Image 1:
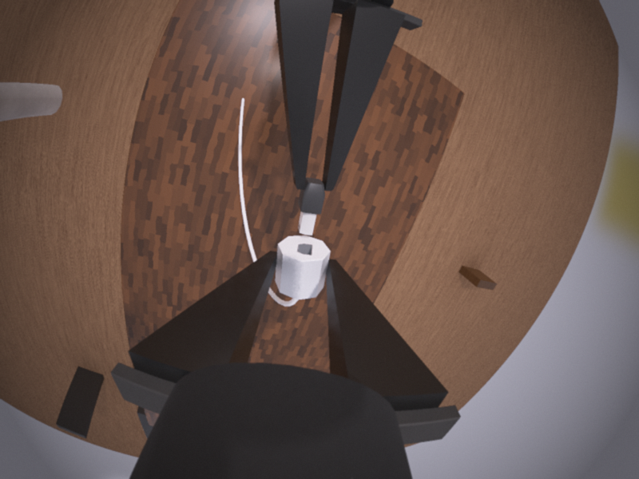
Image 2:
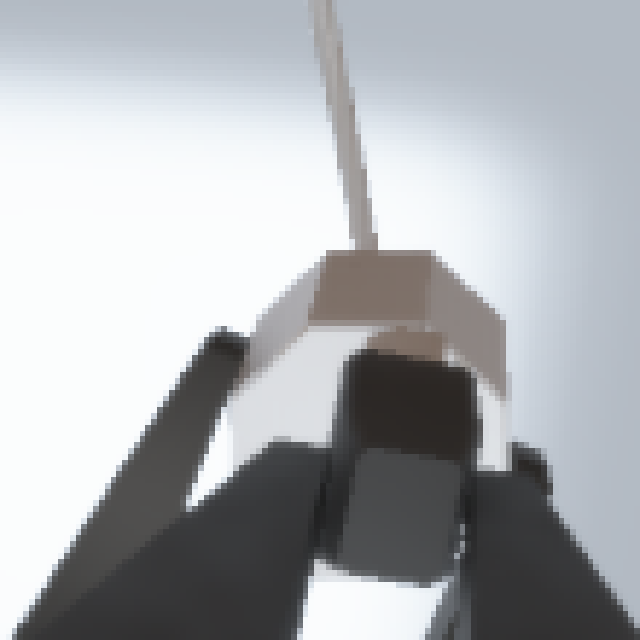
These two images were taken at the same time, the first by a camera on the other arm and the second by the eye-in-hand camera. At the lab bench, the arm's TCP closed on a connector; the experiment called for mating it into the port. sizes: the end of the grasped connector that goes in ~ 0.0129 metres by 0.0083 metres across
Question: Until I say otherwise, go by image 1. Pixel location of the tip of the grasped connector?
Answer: (304,230)
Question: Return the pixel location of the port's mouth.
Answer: (304,248)
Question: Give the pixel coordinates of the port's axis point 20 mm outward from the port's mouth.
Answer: (308,220)
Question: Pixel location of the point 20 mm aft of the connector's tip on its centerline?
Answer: (310,203)
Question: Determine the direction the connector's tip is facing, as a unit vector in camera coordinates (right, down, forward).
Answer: [-0.20, 0.87, 0.45]
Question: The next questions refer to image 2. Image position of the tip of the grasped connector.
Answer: (395,380)
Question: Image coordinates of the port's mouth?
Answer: (364,479)
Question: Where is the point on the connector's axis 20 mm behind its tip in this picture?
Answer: (397,452)
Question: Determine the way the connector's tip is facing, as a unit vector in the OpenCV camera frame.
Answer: [-0.10, -0.34, 0.93]
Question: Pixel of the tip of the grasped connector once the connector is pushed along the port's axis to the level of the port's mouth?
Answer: (397,362)
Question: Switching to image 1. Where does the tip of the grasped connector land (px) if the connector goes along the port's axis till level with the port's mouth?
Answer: (303,238)
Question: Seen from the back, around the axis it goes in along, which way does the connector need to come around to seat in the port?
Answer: Clockwise
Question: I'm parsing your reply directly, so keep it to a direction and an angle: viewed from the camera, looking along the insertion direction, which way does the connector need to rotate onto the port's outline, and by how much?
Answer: clockwise 11°
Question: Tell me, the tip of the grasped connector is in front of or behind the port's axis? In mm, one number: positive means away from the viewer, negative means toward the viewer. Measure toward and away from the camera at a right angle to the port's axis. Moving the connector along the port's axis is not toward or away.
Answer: +14.8
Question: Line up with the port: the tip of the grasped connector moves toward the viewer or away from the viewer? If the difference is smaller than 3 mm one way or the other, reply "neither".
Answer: toward
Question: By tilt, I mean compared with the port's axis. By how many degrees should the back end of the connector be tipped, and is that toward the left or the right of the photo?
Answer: 3°, toward the left.
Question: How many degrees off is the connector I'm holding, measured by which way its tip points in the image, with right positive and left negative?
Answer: -3°
